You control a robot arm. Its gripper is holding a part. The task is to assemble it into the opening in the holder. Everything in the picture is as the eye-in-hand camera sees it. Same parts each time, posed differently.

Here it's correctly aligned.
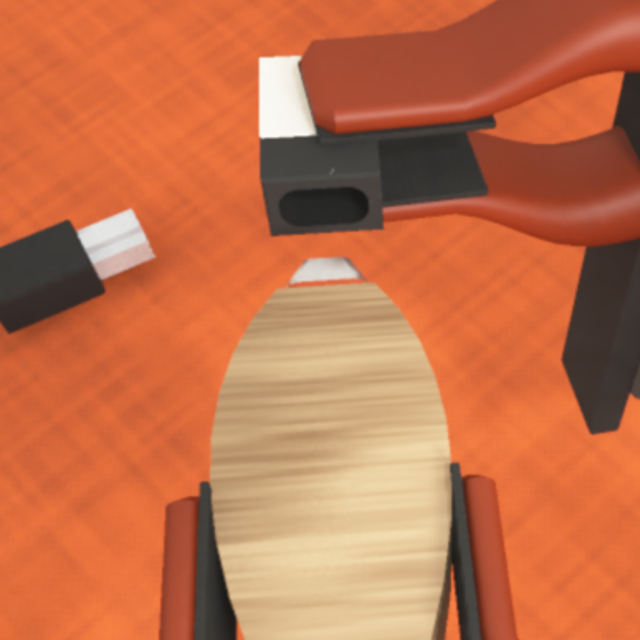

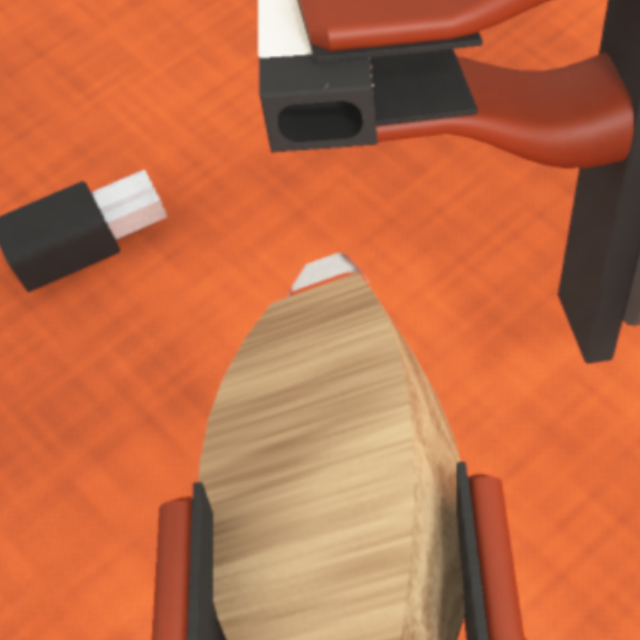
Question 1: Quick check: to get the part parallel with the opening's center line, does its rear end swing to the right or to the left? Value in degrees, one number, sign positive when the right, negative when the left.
0.0
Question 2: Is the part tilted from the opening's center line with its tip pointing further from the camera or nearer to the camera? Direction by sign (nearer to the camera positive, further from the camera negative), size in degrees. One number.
0.0
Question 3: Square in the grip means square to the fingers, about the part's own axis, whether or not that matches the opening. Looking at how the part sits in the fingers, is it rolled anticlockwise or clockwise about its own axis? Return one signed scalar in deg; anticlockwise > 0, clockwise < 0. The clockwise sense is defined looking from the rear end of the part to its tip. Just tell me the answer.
+21.0
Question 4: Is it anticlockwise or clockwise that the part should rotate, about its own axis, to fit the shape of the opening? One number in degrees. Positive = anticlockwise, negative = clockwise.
-19.8
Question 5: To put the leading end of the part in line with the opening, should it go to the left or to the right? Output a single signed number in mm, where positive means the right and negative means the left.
0.0
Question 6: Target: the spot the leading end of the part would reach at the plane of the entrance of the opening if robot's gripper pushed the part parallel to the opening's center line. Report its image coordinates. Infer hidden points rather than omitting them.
x=320, y=125
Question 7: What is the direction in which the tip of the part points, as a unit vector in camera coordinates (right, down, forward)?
[-0.10, -0.85, 0.52]

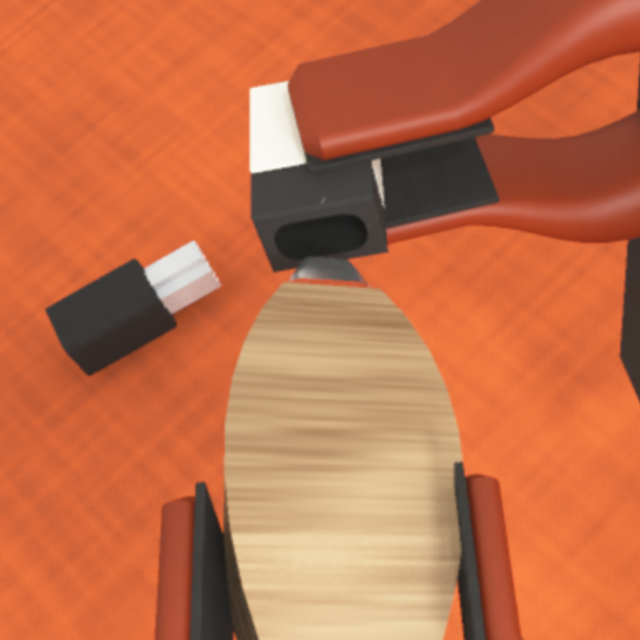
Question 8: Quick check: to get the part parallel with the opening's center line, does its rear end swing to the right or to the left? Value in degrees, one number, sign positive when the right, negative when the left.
0.0
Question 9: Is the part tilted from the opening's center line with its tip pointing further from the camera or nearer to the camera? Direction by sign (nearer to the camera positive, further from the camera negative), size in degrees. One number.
0.0
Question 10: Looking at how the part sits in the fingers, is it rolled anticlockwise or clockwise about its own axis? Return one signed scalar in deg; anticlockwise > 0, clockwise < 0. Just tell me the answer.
-10.7
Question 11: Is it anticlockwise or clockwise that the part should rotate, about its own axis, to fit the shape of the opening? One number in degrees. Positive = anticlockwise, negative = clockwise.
+19.2
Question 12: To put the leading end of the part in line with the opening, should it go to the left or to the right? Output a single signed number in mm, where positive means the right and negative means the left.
-0.5
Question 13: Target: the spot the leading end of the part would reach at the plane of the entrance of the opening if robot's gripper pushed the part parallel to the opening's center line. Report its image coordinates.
x=326, y=249
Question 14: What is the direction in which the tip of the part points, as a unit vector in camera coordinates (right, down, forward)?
[-0.10, -0.85, 0.52]

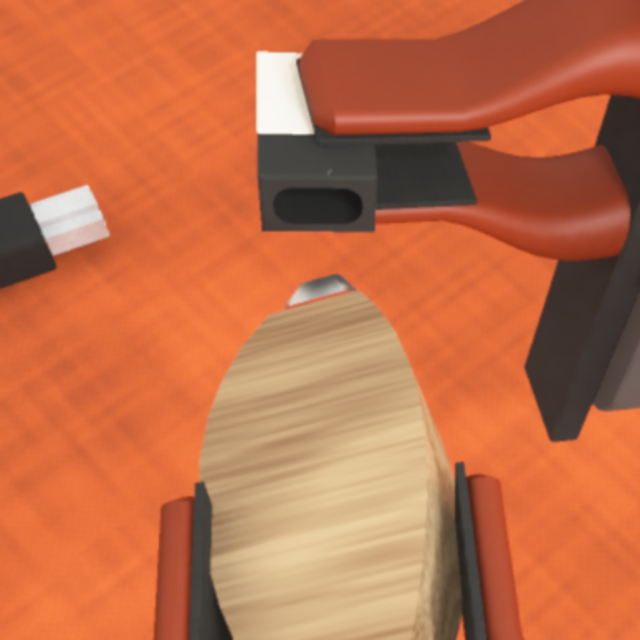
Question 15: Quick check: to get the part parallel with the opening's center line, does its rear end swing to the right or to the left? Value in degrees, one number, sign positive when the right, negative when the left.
-1.0
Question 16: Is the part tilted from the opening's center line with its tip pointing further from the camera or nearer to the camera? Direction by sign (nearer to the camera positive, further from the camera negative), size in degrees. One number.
-5.7
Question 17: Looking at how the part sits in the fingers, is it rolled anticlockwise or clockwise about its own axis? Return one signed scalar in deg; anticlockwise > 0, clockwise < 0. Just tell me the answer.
+13.9
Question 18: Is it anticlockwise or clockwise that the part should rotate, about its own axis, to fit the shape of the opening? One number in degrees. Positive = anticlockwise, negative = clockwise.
-19.0
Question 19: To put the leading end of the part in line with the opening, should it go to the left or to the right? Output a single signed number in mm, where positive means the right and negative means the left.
0.0
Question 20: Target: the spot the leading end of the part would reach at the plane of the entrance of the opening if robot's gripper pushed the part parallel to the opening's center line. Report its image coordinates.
x=319, y=220
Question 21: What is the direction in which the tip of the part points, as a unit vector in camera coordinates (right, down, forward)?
[-0.13, -0.80, 0.59]

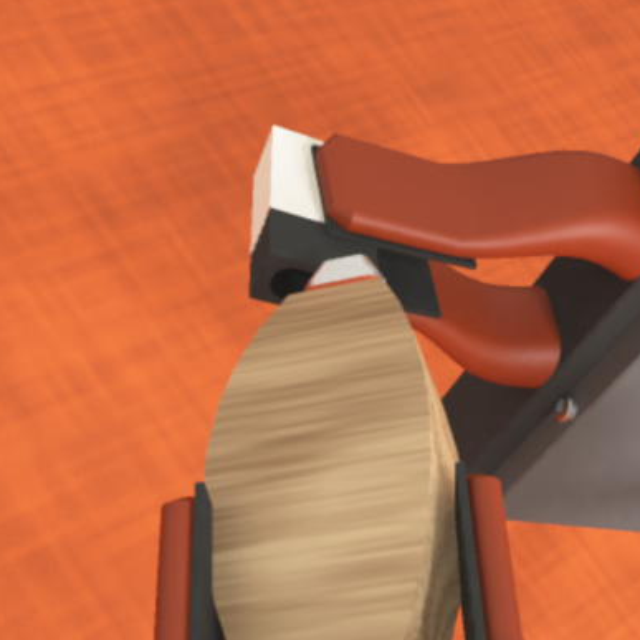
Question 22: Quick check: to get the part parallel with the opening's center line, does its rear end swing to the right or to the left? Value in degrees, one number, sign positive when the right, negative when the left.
+1.7
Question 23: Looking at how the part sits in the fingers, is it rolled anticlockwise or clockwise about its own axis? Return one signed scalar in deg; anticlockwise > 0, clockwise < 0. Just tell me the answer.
+13.3
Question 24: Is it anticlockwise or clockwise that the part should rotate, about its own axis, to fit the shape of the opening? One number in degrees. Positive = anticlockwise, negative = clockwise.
-38.0
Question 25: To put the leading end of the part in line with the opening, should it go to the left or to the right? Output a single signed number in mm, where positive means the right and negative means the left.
-4.1
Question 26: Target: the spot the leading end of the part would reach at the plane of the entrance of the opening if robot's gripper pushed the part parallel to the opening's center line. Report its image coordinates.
x=345, y=232
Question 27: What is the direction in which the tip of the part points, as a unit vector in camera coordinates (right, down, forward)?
[-0.05, -0.85, 0.53]

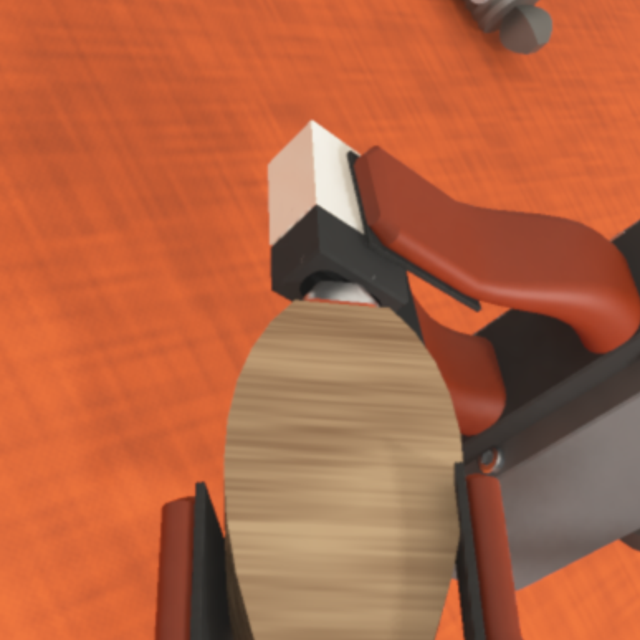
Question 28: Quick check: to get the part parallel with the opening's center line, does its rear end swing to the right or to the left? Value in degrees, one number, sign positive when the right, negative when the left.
+2.7
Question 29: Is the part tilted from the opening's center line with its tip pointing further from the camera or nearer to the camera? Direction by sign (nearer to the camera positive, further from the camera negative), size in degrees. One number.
-5.3
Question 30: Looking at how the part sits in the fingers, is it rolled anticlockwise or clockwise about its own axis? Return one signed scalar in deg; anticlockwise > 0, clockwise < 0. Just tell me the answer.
-9.5
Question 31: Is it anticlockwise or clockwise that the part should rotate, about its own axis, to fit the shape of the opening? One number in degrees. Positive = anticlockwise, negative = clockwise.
-35.7
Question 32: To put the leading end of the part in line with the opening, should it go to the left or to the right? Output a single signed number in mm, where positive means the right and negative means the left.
+0.1
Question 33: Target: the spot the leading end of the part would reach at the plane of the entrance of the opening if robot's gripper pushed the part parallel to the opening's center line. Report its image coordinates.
x=339, y=285
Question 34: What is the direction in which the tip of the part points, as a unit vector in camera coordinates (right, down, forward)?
[-0.07, -0.79, 0.61]

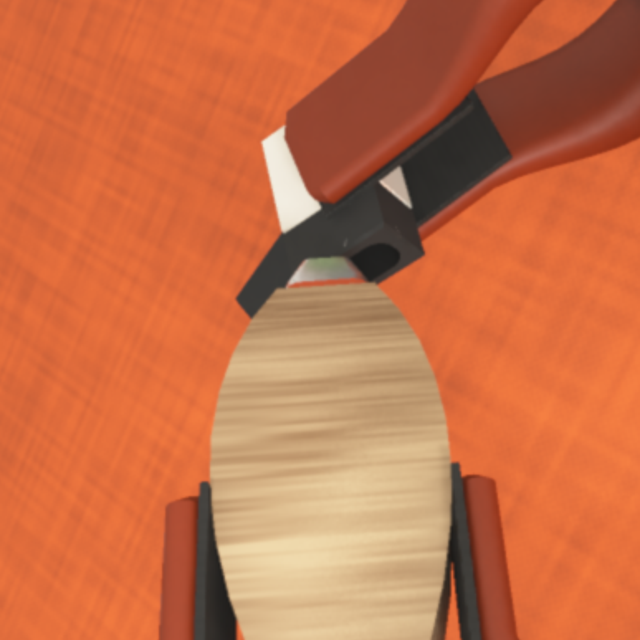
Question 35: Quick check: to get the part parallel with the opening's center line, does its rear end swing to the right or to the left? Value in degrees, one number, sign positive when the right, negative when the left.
+7.6
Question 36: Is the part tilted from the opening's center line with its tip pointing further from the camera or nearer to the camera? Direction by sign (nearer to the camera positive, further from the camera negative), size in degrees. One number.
-8.2
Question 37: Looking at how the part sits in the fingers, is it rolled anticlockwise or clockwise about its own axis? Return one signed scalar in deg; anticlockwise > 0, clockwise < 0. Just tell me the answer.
+0.2
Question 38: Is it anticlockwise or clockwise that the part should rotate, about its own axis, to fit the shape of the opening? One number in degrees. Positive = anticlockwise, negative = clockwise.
+33.8
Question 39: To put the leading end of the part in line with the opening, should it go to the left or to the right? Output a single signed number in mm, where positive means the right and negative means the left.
+3.8
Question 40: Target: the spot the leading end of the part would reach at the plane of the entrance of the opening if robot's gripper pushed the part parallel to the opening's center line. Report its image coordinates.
x=321, y=241
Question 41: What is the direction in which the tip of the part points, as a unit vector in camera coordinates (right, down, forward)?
[-0.10, -0.85, 0.52]

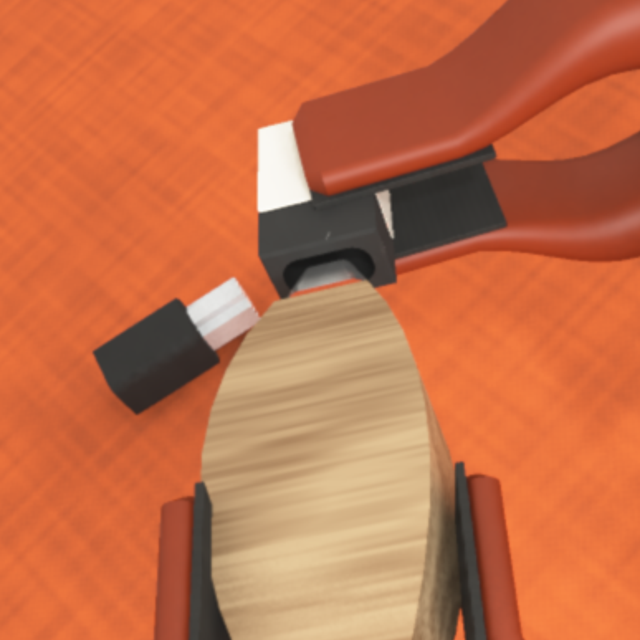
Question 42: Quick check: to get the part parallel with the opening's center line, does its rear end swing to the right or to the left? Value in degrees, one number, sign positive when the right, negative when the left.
+0.1
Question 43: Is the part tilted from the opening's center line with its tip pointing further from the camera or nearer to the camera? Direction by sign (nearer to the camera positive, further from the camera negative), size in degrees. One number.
0.0
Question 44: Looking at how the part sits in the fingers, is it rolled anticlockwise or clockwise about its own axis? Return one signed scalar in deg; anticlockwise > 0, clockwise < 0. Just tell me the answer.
+12.7
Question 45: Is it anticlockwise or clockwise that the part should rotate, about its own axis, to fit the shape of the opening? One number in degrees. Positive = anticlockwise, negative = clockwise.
0.0
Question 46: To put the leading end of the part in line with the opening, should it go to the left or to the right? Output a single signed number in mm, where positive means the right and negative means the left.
0.0
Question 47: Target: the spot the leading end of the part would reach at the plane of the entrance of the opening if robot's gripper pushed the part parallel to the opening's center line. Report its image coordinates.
x=329, y=271
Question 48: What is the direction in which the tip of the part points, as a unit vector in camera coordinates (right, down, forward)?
[-0.10, -0.83, 0.54]
